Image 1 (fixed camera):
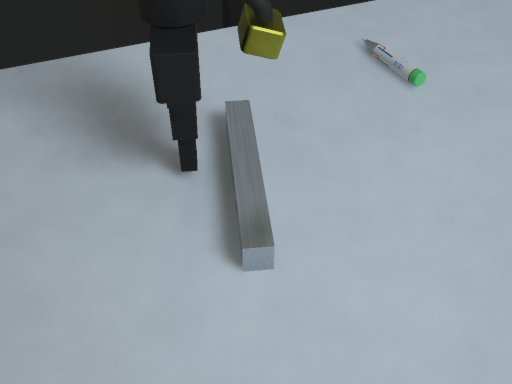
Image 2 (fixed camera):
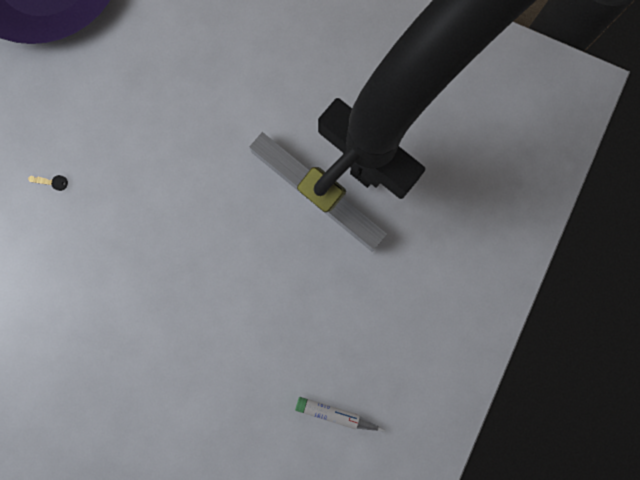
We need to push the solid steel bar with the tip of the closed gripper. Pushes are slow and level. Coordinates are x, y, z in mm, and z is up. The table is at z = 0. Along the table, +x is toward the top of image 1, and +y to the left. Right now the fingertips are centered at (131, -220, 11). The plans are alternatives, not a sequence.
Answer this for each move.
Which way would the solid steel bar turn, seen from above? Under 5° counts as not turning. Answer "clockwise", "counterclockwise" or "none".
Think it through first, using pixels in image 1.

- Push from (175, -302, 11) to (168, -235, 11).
Center of mass: (246, 175)
Path: (275, 131) to (207, 136)
Looking along the push, its line passes 64 mm right of the center of mass.
Pushing on the right turns it counterclockwise.
Answer: counterclockwise

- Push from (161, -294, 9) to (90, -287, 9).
Center of mass: (246, 175)
Path: (267, 142) to (261, 192)
Looking along the push, its line passes 15 mm left of the center of mass.
The fingertip meets that side 79° from head-on, so it slides along it, and the force ends up near the center of mass.
Answer: none

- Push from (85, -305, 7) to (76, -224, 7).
Center of mass: (246, 175)
Path: (281, 198) to (189, 205)
Looking along the push, its line passes 26 mm left of the center of mass.
Pushing on the left turns it clockwise.
Answer: clockwise

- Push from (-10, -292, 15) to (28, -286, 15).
Center of mass: (246, 175)
Path: (268, 279) to (260, 241)
The line of the push goes through the center of mass.
That leaves almost no lever to turn it.
Answer: none

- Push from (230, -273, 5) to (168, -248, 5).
Center of mass: (246, 175)
Path: (246, 104) to (220, 141)
Looking along the push, its line passes 47 mm right of the center of mass.
Pushing on the right turns it counterclockwise.
Answer: counterclockwise

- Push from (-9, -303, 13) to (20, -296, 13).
Center of mass: (246, 175)
Path: (282, 279) to (272, 250)
The line of the push goes through the center of mass.
That leaves almost no lever to turn it.
Answer: none
